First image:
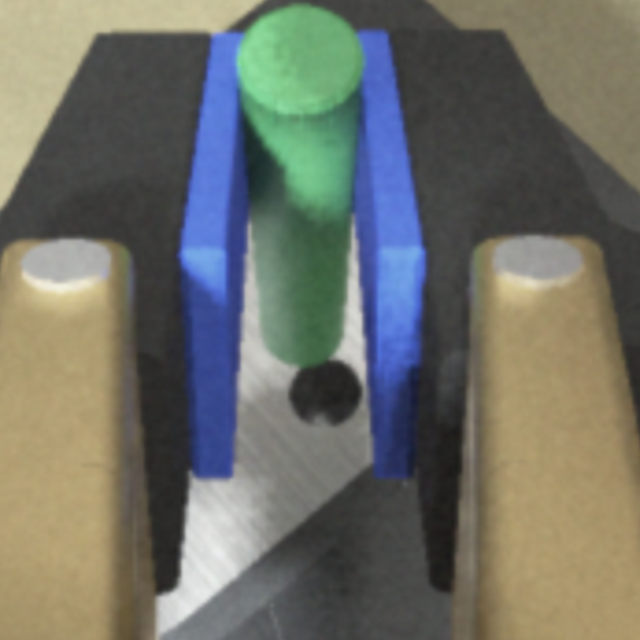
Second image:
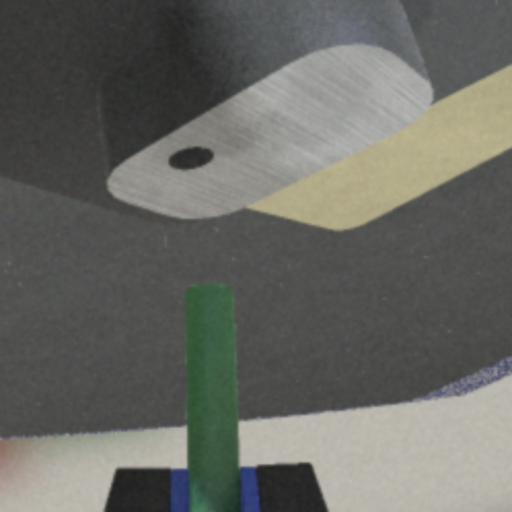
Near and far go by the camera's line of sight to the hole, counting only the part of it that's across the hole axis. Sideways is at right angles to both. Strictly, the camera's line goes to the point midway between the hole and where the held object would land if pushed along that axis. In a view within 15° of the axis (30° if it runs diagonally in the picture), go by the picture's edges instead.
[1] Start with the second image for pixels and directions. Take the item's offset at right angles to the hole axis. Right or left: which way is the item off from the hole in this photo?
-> It's off to the left.
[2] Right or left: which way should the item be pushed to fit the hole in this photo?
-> It should be pushed to the right.
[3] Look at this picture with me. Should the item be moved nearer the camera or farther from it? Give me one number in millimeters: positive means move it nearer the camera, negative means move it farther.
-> -1.6 mm
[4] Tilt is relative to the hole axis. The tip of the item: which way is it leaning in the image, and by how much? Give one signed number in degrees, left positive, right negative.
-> -8°
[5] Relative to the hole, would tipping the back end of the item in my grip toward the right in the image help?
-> Yes
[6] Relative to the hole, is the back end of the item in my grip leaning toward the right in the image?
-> No
